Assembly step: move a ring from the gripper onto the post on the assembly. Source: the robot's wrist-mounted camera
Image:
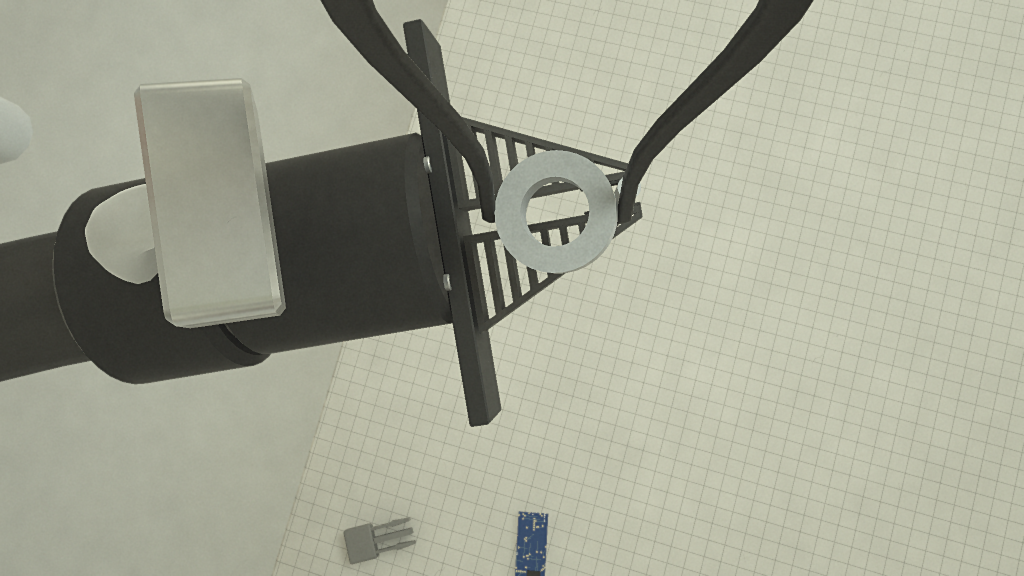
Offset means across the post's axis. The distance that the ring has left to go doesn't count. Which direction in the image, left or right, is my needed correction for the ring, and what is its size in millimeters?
Right, 19.2 mm
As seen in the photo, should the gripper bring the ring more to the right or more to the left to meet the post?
It should bring it more to the right.
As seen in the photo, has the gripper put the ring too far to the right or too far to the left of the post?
It has put it too far to the left.
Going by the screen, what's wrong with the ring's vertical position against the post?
It's low
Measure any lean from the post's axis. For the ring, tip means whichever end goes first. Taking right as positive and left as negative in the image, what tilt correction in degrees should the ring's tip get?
-7.1°
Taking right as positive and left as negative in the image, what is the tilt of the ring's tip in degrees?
7.1°
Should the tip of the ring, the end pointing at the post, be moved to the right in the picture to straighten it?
No
